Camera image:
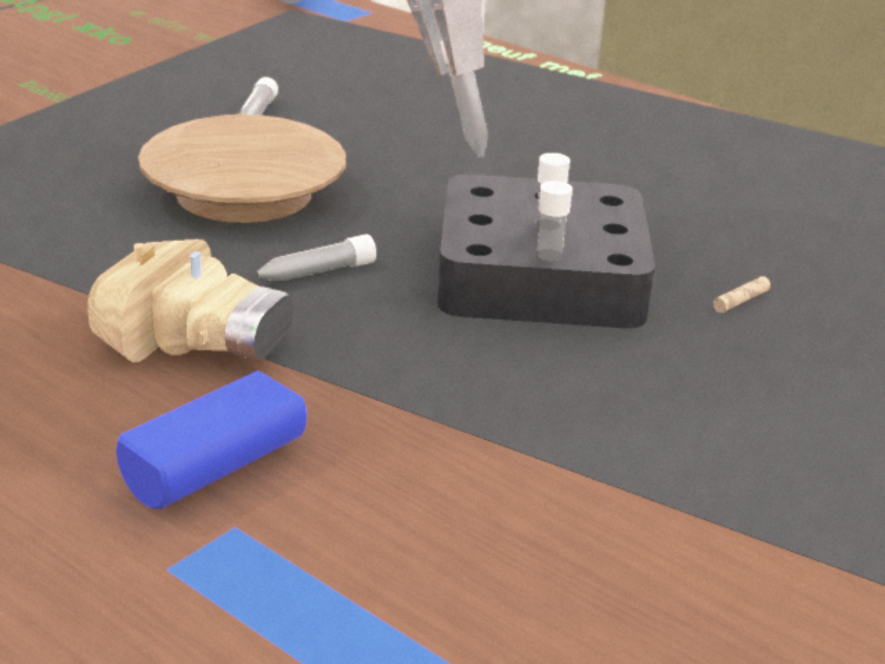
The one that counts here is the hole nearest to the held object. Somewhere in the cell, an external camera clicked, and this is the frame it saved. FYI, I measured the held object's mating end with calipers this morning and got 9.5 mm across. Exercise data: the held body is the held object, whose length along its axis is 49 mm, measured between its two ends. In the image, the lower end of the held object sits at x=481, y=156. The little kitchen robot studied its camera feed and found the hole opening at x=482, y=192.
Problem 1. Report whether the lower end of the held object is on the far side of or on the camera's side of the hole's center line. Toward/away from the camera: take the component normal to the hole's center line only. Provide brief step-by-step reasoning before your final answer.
Tip at x=481, y=156, hole at x=482, y=192
Gap along the axis ≈ 12.1 mm
Pushed straight in, it lands at x=479, y=184
Its miss has a component of 7.7 px away from the camera
Scale that way ≈ 1.0 px/mm
Offset = 7.7 / 1.0 = 7.7 mm
Answer: far side
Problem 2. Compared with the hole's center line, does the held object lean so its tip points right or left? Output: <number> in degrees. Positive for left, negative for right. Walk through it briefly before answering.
Tip at x=481, y=156
30 mm back along its center line: x=464, y=84
If it were straight, that would be at x=486, y=86
The difference has a component of 22.1 px left
At about 2.51 px/mm, that's 22.1 / 2.51 = 8.8 mm
Its tail end leans asin(8.8 / 30) = 17° that way, so its tip points right
Answer: -17
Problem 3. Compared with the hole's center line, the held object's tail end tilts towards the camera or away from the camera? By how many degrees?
11 degrees away
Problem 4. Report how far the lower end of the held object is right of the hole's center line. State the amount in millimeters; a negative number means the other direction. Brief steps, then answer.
Tip at x=481, y=156, hole at x=482, y=192
Gap along the axis ≈ 12.1 mm
Pushed straight in, it lands at x=479, y=184
Its miss has a component of 3.2 px left
Scale that way ≈ 2.44 px/mm
Offset = 3.2 / 2.44 = 1.3 mm
Answer: -1.3
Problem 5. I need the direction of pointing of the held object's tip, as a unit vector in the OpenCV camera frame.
[0.23, 0.92, 0.31]
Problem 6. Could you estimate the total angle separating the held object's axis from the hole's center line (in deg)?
20
